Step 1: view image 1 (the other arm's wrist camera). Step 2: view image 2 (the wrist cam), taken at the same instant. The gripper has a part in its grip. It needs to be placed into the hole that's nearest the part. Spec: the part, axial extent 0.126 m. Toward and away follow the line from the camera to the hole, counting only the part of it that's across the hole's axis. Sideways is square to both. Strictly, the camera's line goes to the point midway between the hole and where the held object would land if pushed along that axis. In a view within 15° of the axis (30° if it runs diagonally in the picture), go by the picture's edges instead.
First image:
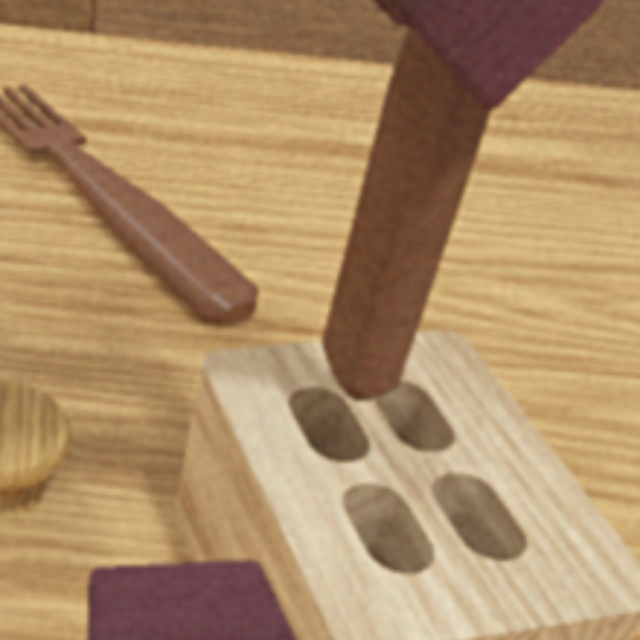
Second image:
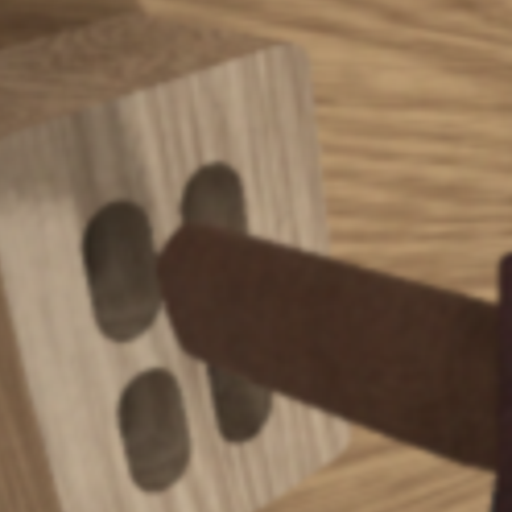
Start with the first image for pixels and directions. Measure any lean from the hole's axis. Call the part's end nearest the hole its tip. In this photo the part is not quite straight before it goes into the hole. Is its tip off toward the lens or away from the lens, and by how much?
Toward the lens, 2.3°
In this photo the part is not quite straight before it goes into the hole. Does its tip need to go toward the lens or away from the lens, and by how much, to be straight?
Away from the lens, 2.3°
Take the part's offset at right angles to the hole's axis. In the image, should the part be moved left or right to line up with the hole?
Left
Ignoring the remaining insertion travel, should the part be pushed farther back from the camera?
No.
